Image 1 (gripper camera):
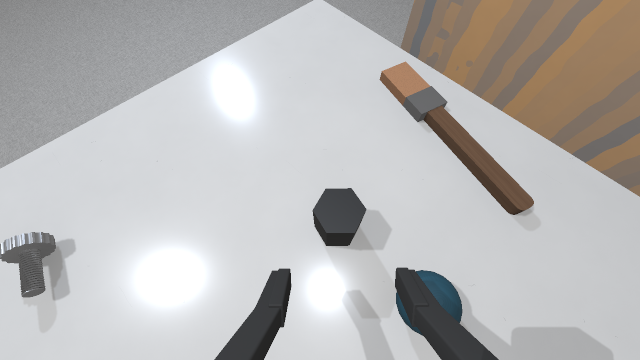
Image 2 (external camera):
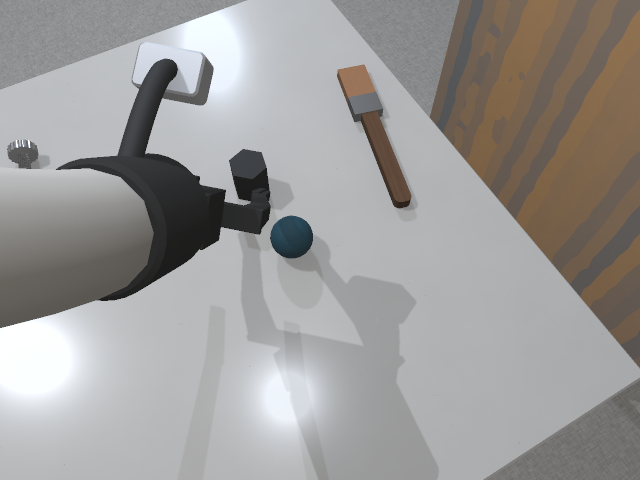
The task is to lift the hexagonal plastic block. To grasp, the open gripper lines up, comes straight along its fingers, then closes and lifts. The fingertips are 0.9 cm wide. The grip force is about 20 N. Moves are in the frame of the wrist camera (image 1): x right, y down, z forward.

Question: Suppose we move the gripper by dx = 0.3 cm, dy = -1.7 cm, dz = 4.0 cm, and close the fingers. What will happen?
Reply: It slips out of the fingers as they lift.
